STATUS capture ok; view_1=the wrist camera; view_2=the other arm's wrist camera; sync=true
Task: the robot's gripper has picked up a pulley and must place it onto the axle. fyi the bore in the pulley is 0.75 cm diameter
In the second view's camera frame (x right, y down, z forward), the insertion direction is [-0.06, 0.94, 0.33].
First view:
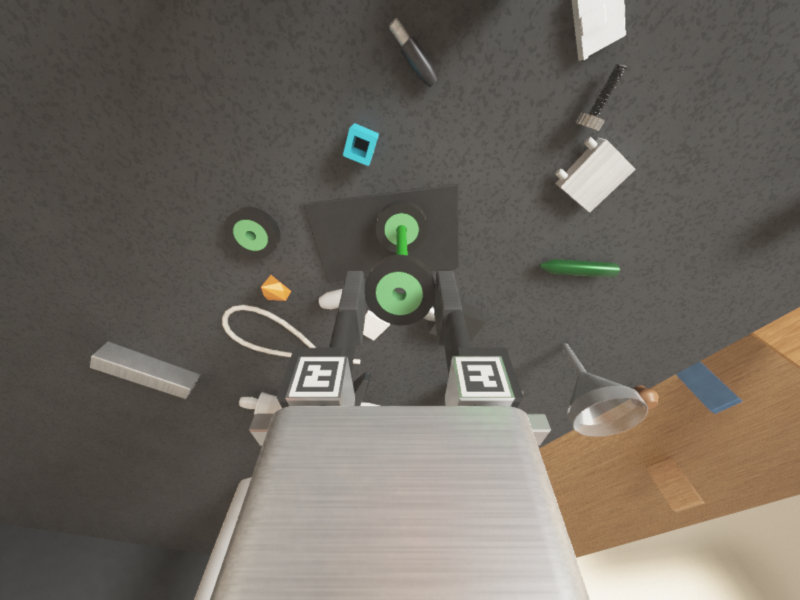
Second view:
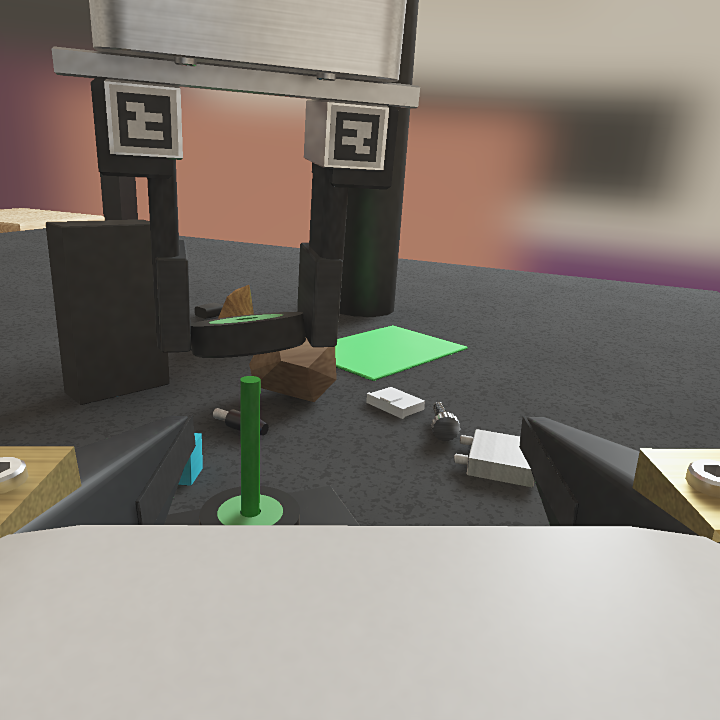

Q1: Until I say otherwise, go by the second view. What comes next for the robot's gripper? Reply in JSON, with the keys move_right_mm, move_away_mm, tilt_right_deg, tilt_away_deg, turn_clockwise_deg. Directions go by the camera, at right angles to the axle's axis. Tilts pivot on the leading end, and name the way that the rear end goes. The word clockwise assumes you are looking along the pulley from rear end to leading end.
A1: {"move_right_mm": 0.0, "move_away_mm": 4.7, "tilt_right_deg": 7, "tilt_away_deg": -11, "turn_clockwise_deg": 0}
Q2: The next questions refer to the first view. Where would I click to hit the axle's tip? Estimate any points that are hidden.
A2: x=401, y=267
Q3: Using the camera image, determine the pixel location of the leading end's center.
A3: x=400, y=286
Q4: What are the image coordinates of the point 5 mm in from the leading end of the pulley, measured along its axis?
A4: x=400, y=290
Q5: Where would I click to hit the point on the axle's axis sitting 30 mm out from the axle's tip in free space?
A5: x=402, y=299
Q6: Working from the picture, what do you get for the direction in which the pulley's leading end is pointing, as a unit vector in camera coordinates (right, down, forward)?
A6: [0.10, -0.42, 0.90]
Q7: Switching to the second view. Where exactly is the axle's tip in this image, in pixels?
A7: x=250, y=379
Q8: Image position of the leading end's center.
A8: x=250, y=348
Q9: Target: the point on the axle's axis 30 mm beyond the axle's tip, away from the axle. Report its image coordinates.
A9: x=250, y=290
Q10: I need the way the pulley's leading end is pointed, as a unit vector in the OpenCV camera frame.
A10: [0.09, 0.98, 0.17]
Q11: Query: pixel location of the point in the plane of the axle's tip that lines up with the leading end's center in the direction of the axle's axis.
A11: x=250, y=384
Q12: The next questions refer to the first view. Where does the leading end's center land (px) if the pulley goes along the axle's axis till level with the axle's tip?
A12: x=400, y=274
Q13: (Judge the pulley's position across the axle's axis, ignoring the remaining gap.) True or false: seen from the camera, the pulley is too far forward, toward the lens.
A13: False
